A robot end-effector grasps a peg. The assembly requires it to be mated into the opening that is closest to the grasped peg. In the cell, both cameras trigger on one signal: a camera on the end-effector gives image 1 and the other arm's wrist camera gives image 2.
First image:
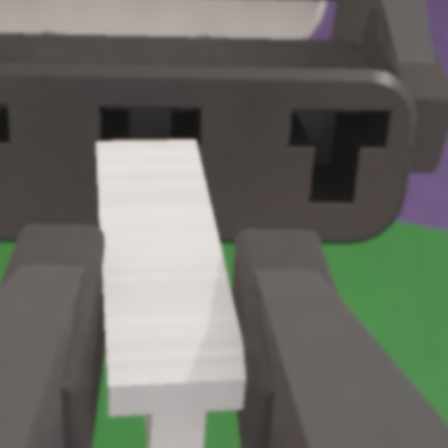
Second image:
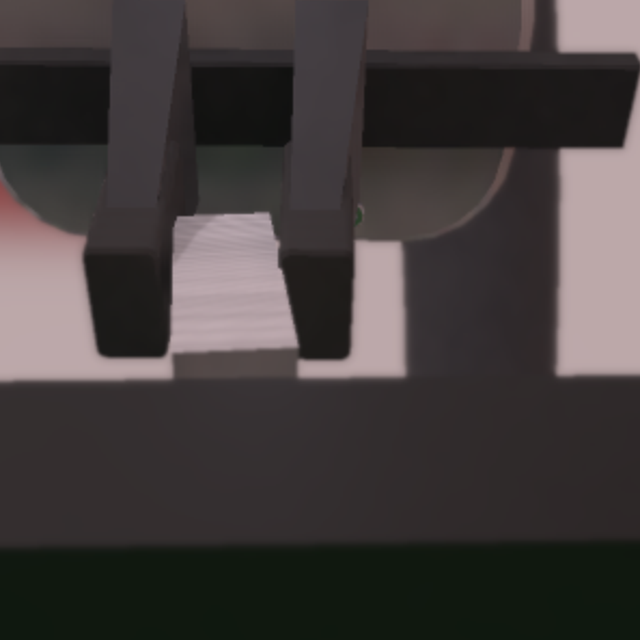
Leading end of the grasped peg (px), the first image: [145, 183]
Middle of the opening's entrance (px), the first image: [150, 156]
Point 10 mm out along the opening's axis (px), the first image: [151, 182]
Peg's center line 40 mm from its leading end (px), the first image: [176, 418]
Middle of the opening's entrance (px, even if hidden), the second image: [227, 479]
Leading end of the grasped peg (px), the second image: [237, 407]
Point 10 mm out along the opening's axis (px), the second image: [230, 411]
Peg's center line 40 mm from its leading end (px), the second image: [224, 265]
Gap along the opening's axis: 10.6 mm
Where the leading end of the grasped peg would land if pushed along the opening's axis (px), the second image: [235, 478]
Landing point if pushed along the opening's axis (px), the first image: [145, 155]
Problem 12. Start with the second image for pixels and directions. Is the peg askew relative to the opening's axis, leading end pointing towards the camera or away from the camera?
Towards
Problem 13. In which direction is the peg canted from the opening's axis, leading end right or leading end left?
Right
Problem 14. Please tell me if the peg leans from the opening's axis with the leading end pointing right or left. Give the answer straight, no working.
Right
